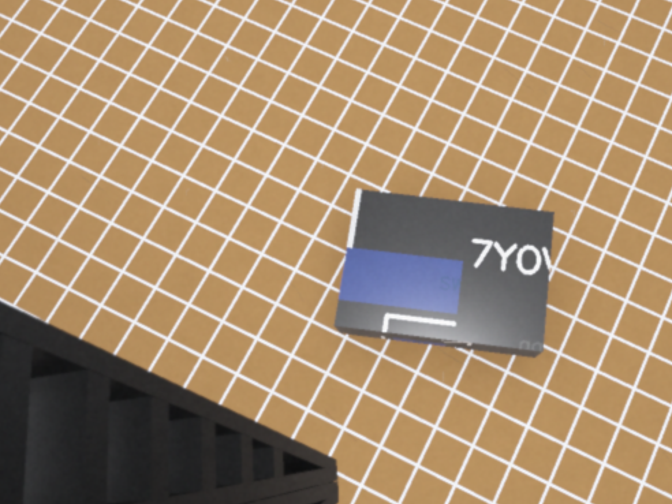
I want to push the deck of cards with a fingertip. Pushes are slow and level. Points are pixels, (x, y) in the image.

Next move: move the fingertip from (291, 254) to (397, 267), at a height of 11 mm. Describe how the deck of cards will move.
It slides along with almost no turn.

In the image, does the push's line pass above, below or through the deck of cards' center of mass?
Through it

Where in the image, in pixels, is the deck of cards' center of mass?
(445, 273)
